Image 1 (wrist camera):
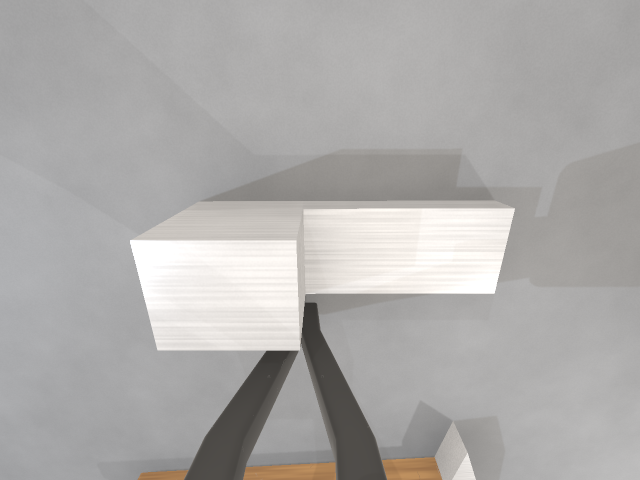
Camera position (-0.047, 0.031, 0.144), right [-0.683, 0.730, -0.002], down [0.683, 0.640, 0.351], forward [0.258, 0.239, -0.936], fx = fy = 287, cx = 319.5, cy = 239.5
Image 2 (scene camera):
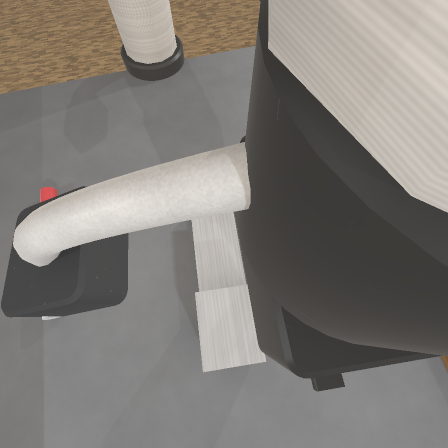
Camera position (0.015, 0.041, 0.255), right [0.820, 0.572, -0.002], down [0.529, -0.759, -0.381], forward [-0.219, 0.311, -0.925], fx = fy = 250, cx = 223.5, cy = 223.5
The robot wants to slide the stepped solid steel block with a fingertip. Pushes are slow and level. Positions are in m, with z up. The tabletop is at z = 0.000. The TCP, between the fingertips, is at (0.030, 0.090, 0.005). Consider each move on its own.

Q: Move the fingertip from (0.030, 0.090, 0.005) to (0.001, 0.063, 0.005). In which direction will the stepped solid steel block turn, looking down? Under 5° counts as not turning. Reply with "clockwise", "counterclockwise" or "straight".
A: straight

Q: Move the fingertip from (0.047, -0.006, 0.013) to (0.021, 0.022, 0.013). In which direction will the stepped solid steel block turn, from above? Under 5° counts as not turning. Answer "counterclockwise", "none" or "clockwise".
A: none

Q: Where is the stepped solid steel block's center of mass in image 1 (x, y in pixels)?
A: (300, 258)

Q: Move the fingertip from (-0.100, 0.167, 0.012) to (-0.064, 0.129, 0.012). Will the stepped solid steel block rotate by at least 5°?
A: No.

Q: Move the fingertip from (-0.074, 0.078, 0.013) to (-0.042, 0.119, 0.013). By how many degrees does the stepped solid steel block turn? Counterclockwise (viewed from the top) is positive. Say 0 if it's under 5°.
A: -23

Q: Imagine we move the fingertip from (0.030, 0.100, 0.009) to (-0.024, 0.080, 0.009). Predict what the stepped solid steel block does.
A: It slides, and turns counterclockwise by about 30° (seen from above).
